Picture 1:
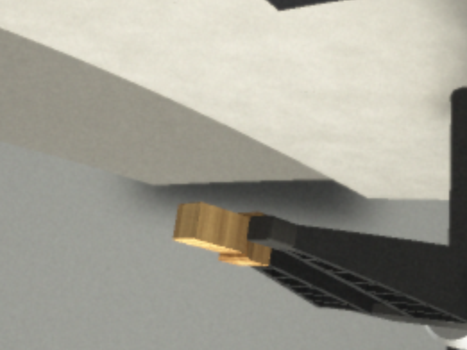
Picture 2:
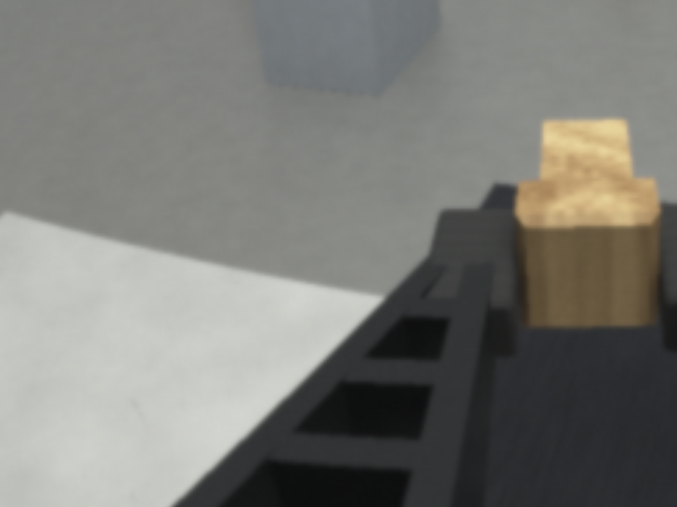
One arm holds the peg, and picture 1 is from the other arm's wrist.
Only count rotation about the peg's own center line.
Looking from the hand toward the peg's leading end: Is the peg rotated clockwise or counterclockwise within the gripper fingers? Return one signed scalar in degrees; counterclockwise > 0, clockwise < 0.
-1
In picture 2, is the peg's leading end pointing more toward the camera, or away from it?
away
